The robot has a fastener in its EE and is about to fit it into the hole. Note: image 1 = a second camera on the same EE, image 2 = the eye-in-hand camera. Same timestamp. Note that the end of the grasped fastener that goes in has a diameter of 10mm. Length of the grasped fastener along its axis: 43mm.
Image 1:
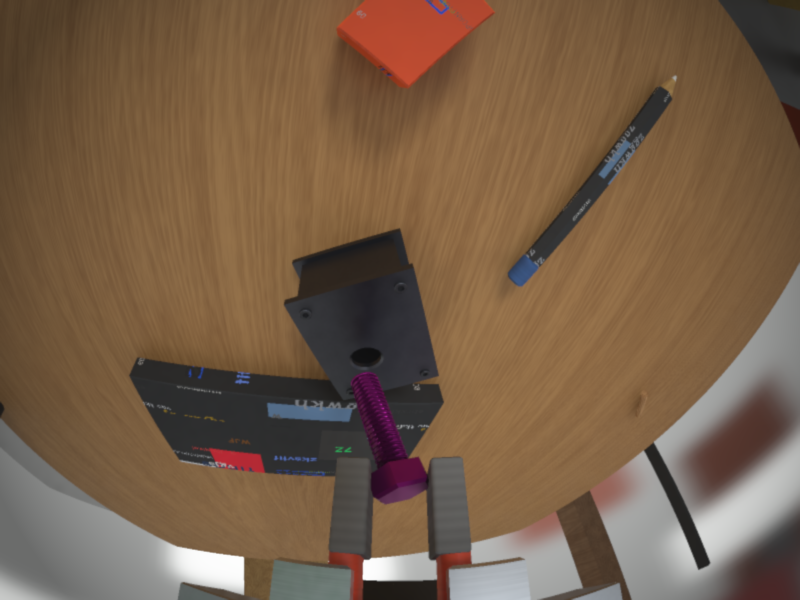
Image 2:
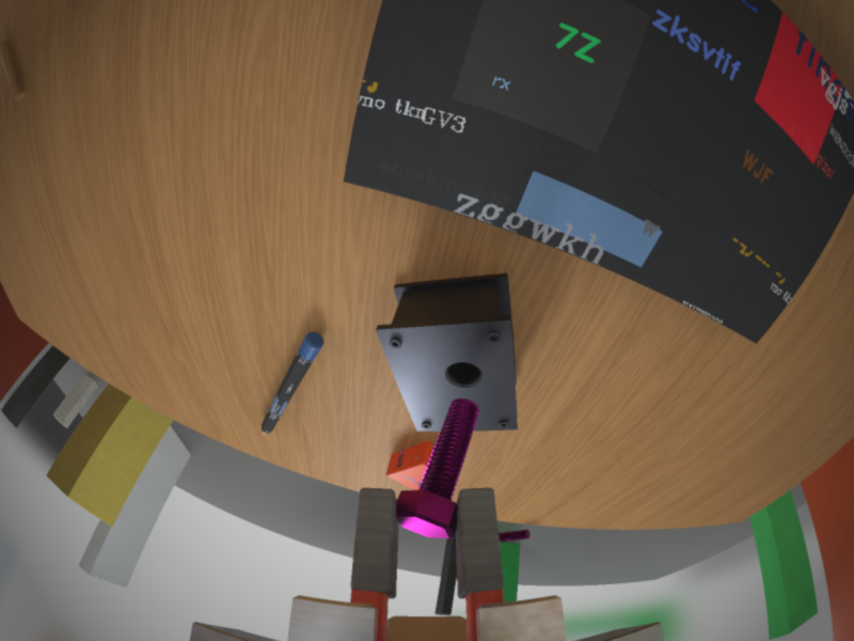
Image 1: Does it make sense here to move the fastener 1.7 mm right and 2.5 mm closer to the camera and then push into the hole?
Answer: Not yet. That move goes the wrong way. Swing the fastener's rear end 10° left, pivoting on its tip. Move the fastener 1.7 mm right and 2.5 mm farther from the camera. Then push it straight in.
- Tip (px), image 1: [364, 380]
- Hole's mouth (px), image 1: [366, 359]
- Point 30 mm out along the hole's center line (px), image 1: [374, 428]
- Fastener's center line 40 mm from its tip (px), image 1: [401, 485]
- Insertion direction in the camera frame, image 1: [-0.16, -0.62, 0.77]
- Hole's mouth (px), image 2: [463, 375]
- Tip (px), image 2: [465, 407]
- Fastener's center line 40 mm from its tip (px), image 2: [425, 518]
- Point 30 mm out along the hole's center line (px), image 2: [454, 450]
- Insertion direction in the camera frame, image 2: [0.16, -0.62, 0.77]
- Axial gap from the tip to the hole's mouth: 11.8 mm
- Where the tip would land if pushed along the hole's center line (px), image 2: [467, 380]
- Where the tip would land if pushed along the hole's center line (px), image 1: [361, 355]
